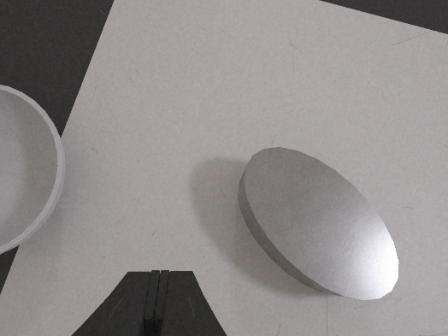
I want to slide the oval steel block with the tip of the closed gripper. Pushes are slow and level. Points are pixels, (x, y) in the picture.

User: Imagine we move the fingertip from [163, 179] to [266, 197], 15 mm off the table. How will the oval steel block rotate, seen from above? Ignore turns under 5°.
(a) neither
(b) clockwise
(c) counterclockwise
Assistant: b
